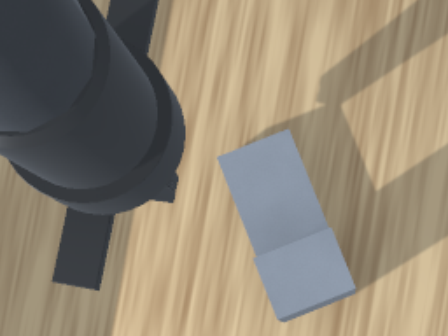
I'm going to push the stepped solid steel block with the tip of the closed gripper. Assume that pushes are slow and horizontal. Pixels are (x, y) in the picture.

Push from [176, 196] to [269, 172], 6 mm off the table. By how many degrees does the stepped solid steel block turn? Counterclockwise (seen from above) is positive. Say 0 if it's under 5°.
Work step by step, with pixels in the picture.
In the picture, it goes mostly right.
The center of mass is at [295, 249].
The push's line passes above the center of mass.
Pushing right, above the center of mass, turns it clockwise.
Answer: -26
